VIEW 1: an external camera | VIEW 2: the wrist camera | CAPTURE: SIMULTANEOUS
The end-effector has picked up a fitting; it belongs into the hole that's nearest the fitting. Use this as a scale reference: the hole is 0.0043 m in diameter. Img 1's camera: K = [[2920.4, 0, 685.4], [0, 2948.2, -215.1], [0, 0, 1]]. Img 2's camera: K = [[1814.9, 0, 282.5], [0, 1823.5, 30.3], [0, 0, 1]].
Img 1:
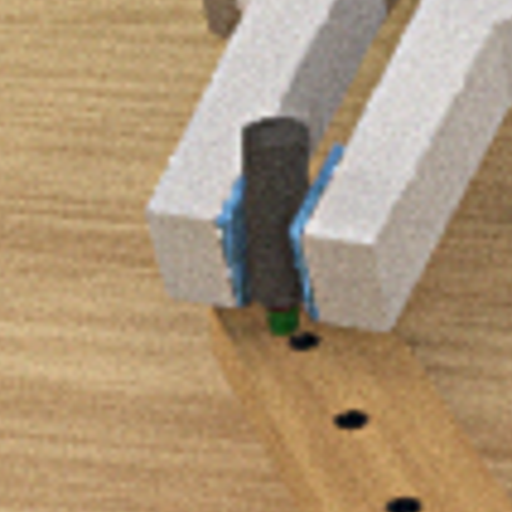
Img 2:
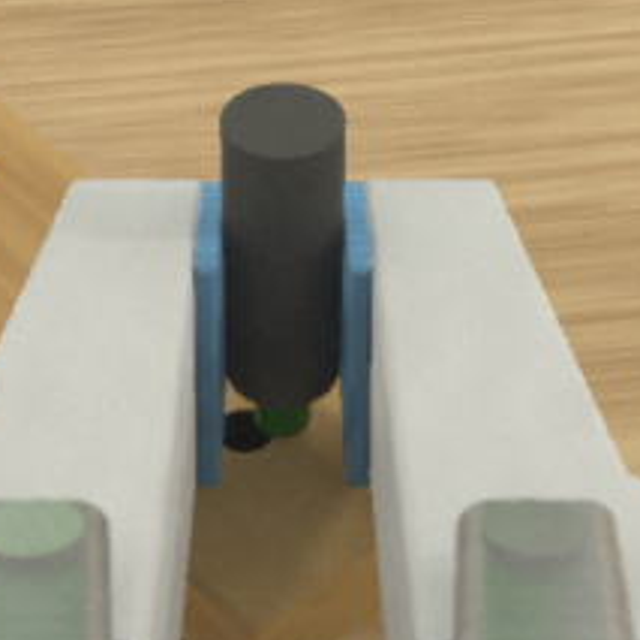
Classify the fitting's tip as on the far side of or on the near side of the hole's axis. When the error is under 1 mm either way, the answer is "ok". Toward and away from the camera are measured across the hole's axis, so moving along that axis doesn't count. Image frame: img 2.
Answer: ok
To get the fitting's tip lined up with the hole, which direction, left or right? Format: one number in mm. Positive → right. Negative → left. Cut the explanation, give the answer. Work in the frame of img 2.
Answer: -3
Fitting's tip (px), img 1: [283, 328]
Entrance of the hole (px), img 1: [303, 341]
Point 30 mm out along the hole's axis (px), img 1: [294, 117]
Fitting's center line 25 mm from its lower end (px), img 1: [275, 141]
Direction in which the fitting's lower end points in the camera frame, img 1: [-0.01, 0.94, 0.34]
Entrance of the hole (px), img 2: [245, 430]
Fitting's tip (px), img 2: [282, 419]
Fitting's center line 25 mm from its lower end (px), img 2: [282, 137]
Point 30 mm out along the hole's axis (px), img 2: [239, 88]
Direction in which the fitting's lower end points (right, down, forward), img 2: [0.00, 0.83, 0.55]
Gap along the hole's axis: 1 mm
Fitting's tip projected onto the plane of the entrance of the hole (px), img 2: [282, 432]
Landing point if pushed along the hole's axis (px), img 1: [283, 337]
